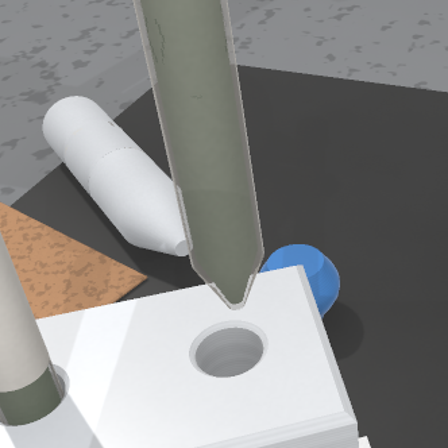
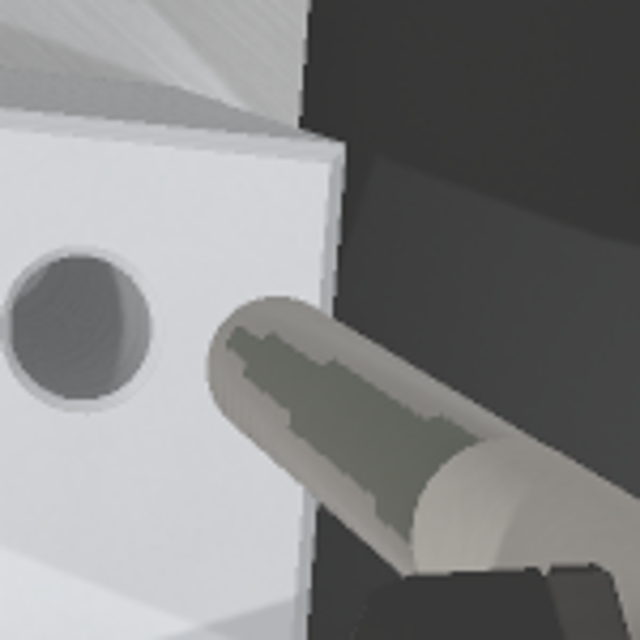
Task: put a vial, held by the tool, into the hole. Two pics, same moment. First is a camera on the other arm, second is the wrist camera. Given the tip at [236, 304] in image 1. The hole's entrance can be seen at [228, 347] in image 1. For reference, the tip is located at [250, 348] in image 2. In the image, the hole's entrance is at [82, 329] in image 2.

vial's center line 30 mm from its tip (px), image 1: [194, 72]
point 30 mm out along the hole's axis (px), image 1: [191, 162]
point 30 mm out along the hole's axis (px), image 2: [169, 414]
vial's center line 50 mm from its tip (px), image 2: [512, 540]
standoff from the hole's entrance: 14.3 mm
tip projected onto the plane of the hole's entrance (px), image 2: [201, 313]
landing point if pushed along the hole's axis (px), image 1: [251, 385]
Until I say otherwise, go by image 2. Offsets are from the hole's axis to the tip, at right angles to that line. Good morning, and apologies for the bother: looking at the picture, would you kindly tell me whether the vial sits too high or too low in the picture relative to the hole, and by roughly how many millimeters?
Too high, by 1.1 mm
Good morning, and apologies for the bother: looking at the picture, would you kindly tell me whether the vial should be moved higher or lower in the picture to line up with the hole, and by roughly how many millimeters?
Lower, by 1.1 mm
